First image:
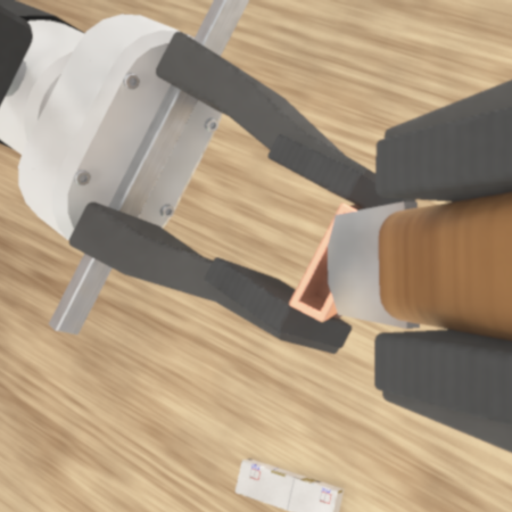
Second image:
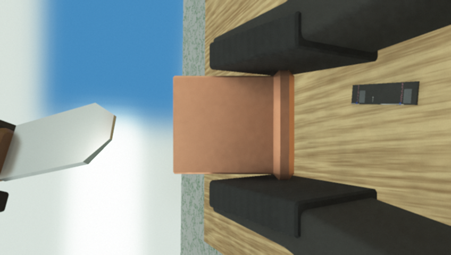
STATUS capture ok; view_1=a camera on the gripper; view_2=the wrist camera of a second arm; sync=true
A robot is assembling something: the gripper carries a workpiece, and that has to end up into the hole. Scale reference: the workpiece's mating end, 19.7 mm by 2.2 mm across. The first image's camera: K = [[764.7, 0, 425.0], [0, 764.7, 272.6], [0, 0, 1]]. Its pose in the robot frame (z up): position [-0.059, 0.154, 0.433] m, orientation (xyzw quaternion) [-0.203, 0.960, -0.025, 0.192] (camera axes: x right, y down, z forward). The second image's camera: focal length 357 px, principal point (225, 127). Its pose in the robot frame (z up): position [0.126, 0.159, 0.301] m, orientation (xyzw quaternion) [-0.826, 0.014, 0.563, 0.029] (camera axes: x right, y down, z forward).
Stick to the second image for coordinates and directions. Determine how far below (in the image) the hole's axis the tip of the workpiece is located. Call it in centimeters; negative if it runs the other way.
0.1
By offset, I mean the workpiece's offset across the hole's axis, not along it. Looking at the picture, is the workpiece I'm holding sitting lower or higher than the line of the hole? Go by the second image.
lower
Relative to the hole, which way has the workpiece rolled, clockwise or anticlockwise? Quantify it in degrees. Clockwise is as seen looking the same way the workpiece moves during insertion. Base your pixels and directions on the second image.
anticlockwise, 28.7 deg
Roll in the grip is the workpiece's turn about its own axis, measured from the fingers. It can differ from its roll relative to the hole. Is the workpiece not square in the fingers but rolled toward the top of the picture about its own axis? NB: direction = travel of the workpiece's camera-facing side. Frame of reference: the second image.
yes
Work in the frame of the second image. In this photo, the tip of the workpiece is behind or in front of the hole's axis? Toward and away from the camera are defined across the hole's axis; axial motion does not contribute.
behind
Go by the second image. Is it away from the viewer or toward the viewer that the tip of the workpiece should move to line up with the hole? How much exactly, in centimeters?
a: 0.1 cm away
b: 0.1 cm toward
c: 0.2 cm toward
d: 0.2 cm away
c
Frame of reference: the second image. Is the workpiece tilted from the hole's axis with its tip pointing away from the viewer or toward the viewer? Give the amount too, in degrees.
toward, 21.4 deg
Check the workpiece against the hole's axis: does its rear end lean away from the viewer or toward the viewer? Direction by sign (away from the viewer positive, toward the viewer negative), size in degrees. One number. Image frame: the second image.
21.4
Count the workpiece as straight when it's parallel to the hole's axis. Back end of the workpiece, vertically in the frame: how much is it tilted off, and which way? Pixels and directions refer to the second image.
11.4°, down
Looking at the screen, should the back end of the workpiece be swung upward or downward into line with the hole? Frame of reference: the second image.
upward
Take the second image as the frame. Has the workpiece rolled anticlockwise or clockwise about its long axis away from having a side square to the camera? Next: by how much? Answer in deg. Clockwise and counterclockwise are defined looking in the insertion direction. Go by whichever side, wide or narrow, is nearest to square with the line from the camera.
anticlockwise, 35.5 deg
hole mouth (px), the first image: (332, 262)
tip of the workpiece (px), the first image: (330, 264)
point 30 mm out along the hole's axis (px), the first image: (312, 264)
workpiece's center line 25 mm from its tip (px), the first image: (371, 264)
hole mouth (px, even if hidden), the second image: (175, 124)
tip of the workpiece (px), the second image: (113, 127)
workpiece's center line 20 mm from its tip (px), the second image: (62, 139)
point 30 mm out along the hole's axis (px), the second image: (70, 124)
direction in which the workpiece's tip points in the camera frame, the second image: [0.91, -0.19, -0.38]
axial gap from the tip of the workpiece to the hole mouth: 1.8 cm
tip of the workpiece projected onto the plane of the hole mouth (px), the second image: (176, 127)
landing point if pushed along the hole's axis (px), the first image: (340, 263)
